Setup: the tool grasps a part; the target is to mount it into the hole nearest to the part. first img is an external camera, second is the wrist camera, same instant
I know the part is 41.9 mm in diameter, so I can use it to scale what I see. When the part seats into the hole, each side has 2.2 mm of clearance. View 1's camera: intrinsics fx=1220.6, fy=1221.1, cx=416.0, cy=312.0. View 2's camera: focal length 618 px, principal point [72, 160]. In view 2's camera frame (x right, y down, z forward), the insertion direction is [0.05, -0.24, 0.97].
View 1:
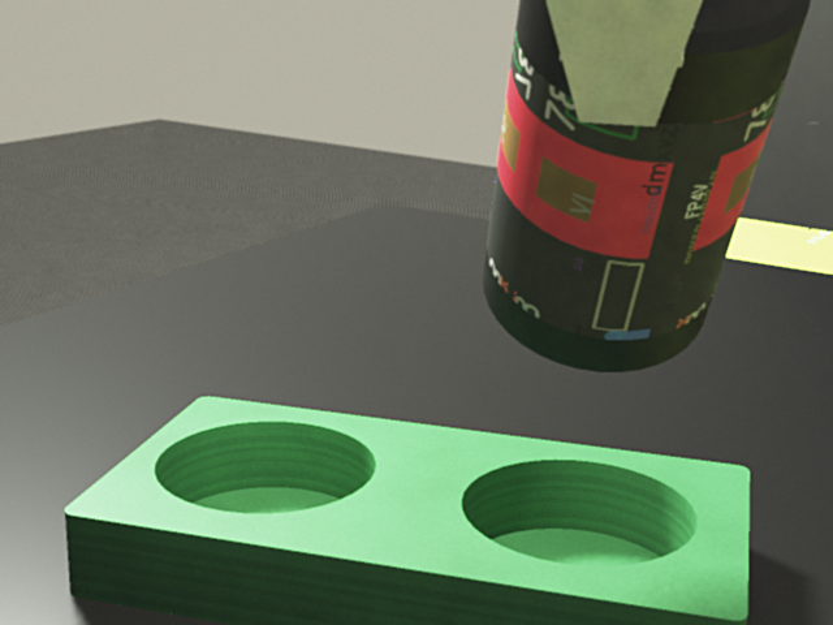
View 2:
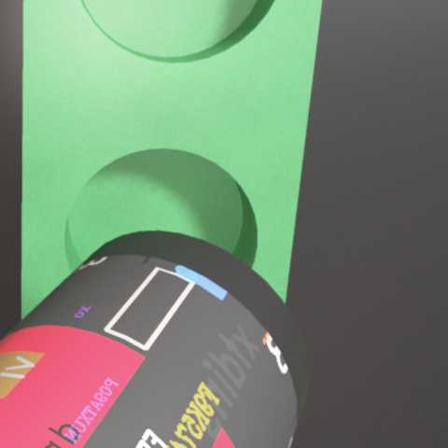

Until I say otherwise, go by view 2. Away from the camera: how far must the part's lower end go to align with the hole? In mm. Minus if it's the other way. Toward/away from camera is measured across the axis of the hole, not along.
0.2

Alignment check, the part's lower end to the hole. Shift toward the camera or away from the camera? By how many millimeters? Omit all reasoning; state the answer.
Away, 0.2 mm

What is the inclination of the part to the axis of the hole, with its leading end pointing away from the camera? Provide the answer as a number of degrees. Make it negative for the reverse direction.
-1

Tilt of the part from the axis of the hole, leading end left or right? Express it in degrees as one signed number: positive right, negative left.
29

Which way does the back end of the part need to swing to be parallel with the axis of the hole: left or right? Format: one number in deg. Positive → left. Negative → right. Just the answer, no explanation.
-29

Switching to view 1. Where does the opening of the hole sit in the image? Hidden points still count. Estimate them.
[578, 507]

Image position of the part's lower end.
[592, 294]

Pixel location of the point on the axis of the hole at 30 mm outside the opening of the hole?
[588, 365]

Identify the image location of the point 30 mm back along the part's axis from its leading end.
[621, 171]

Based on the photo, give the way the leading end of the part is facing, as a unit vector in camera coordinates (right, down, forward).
[-0.06, 0.68, 0.73]

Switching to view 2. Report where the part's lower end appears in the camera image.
[184, 335]

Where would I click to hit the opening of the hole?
[160, 242]

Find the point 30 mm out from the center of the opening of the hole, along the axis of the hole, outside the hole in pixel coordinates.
[173, 299]

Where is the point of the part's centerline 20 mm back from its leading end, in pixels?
[133, 413]

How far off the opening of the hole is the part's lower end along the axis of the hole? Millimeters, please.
44.1 mm

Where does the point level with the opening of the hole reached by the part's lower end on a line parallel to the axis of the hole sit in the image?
[161, 240]

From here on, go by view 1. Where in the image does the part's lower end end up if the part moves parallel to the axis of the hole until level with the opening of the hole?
[576, 507]
